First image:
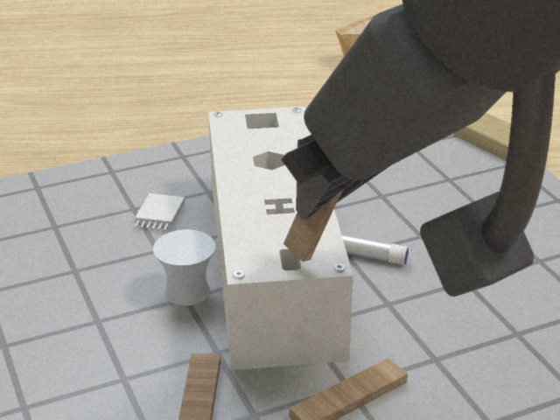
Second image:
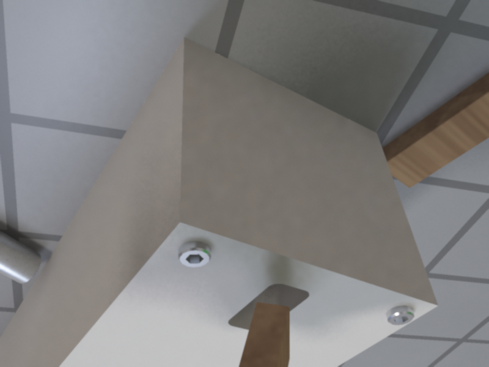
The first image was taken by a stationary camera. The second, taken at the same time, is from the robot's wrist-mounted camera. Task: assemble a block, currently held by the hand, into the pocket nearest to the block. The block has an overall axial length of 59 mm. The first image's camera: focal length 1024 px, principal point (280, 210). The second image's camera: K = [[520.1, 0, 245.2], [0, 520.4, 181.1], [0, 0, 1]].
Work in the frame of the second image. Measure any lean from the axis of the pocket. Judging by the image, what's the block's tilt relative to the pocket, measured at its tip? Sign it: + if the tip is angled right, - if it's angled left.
16°
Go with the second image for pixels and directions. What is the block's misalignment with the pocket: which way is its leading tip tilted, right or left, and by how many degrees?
Right, 16 degrees
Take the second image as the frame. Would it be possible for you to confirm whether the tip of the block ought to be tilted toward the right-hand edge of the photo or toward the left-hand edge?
It ought to be tilted toward the left-hand edge.
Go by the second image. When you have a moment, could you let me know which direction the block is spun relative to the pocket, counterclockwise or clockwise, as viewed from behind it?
Counterclockwise
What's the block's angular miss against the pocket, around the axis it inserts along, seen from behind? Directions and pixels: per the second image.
37 degrees counterclockwise
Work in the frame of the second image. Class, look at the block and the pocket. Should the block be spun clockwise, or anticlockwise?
clockwise
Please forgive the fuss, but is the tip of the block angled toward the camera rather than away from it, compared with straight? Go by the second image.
No
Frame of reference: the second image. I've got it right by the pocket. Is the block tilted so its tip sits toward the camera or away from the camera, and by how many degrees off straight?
Tip away from the camera, 13°
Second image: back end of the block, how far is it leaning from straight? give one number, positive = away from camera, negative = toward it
-13°
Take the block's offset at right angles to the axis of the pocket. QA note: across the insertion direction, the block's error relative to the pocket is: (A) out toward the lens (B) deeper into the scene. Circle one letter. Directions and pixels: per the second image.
A
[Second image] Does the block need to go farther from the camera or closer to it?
Farther from the camera, by 5 mm.
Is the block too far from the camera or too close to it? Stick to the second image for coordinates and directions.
Too close to the camera, by 5 mm.
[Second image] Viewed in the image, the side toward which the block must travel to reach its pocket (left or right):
Left
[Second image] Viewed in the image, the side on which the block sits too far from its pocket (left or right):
Right
